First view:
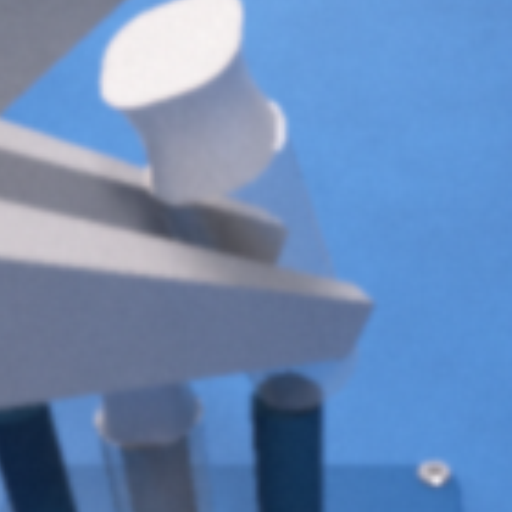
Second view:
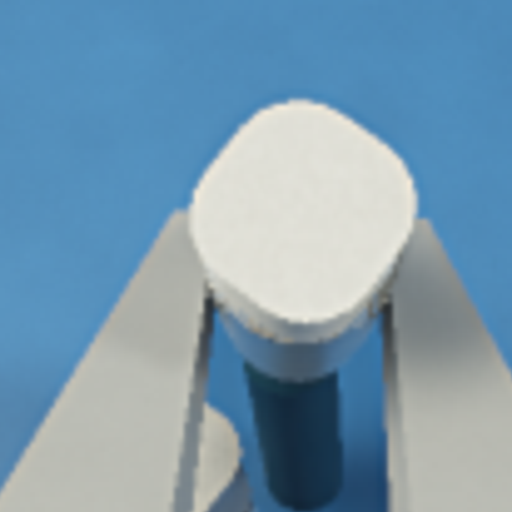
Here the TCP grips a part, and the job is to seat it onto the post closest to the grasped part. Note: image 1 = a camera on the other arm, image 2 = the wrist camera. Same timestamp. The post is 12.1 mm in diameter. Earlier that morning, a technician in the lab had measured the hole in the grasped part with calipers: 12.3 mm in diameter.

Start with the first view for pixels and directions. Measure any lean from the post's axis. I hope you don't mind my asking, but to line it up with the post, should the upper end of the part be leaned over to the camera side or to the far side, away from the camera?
Far side

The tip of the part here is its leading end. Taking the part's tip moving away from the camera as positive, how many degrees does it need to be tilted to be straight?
-14°

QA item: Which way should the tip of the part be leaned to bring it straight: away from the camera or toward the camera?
The tip should be leaned 14° toward the camera.

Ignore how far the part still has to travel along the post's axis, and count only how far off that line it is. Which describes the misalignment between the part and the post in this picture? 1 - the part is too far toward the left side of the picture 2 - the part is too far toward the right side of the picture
2

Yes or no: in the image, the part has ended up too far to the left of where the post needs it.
No

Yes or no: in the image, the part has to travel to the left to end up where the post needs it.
Yes

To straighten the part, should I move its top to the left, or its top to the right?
Top to the right
